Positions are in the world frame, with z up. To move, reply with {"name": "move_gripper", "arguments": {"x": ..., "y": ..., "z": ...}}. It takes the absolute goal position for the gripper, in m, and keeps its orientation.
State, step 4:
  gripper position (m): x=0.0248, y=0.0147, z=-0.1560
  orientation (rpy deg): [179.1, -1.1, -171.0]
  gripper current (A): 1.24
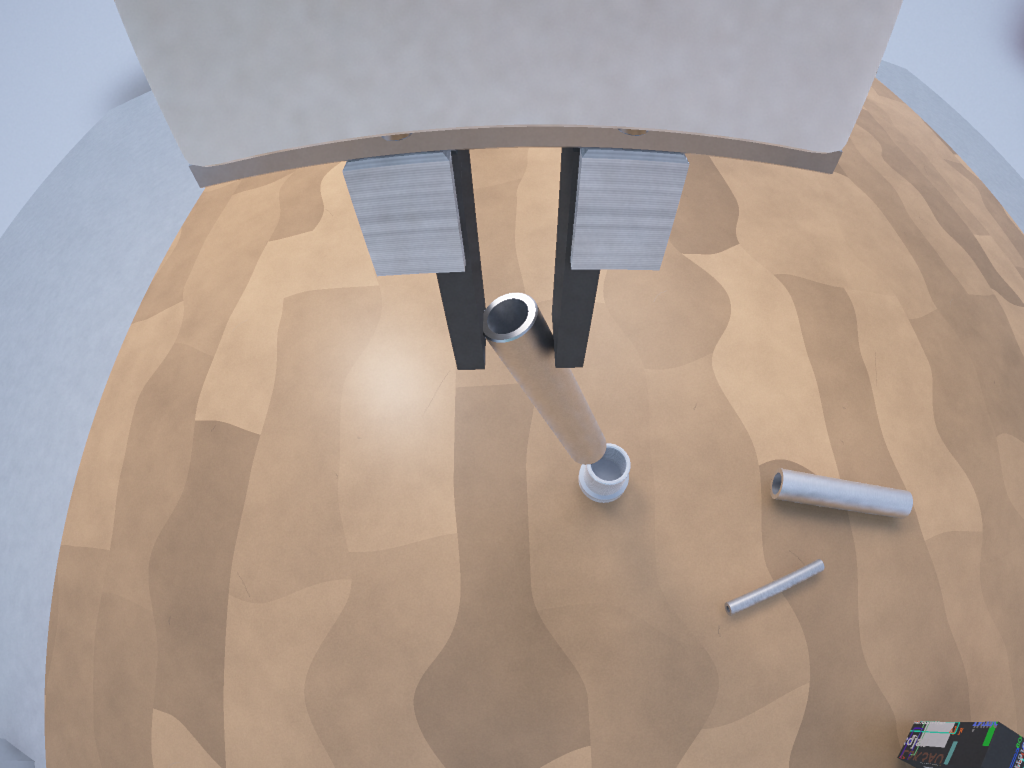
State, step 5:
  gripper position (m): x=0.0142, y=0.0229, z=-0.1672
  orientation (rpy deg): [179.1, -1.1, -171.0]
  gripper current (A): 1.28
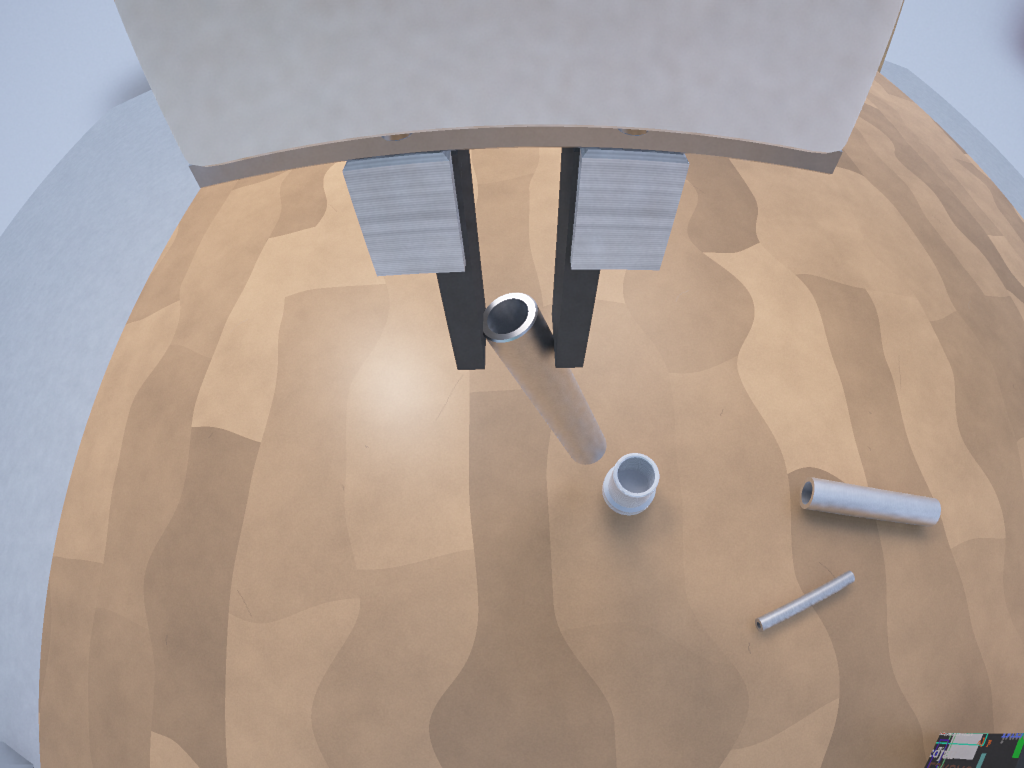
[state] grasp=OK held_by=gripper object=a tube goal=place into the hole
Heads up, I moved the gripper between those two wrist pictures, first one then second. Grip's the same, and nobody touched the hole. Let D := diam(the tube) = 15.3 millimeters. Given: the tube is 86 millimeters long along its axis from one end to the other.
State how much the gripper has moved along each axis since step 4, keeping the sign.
x=-0.0106, y=0.0082, z=-0.0112

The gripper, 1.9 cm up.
{"name": "move_gripper", "arguments": {"x": 0.0142, "y": 0.0229, "z": -0.1482}}
